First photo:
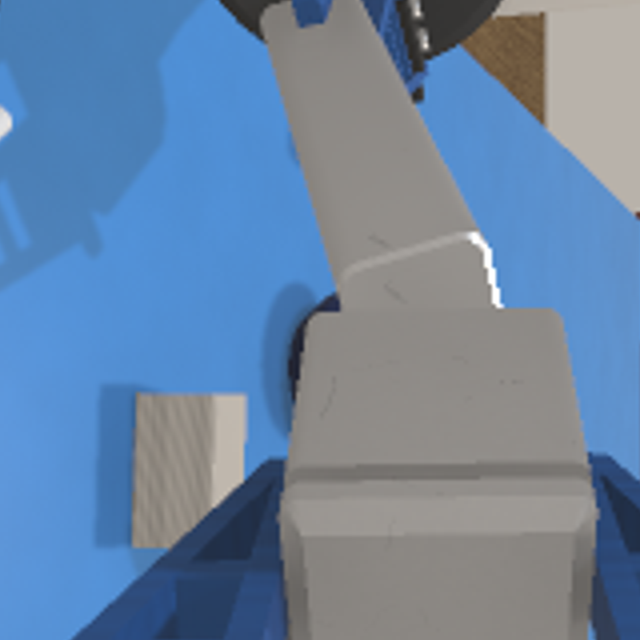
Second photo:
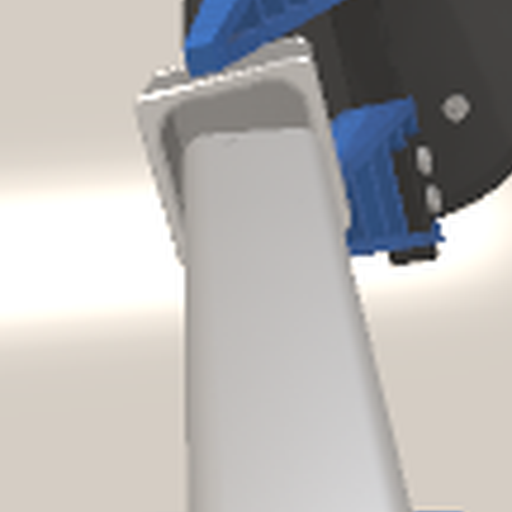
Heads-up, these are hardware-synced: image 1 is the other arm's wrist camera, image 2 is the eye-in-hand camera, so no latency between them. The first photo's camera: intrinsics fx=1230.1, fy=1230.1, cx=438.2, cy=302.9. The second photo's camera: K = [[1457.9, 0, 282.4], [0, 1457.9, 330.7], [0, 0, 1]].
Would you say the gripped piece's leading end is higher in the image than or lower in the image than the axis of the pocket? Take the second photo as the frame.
lower

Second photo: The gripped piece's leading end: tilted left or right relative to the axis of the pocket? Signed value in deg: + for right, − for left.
-4

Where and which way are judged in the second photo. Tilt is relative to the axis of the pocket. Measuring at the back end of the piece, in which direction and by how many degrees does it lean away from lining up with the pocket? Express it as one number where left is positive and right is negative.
-4°

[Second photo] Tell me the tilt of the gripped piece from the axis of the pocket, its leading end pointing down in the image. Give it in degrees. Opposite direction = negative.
-11

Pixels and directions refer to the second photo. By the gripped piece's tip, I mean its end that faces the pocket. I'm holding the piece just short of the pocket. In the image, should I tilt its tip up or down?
Down

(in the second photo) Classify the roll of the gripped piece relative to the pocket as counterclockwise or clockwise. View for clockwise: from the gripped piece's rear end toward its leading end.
clockwise

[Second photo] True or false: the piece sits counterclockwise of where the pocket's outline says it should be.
False.
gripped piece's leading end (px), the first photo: (425, 314)
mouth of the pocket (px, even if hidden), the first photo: (436, 411)
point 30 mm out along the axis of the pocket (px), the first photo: (433, 262)
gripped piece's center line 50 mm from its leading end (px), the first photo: (353, 132)
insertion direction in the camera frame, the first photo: [0.01, 0.52, -0.85]
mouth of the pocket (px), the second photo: (244, 166)
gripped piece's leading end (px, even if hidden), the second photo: (255, 194)
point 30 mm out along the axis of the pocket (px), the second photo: (238, 214)
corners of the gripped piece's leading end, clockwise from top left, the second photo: (187, 138), (317, 130), (321, 247), (197, 256)
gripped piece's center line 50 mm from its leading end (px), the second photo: (281, 402)
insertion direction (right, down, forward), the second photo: [0.00, -0.29, 0.96]
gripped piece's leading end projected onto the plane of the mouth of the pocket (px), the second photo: (257, 170)
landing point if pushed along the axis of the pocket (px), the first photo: (425, 398)

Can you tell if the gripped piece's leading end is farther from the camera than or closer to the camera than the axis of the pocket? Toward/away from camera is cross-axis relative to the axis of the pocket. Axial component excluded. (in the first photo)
closer

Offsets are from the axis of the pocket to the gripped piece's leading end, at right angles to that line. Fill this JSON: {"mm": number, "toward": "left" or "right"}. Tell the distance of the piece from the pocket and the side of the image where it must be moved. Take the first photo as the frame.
{"mm": 1, "toward": "right"}

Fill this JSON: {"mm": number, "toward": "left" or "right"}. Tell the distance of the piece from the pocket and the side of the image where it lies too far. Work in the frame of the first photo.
{"mm": 1, "toward": "left"}
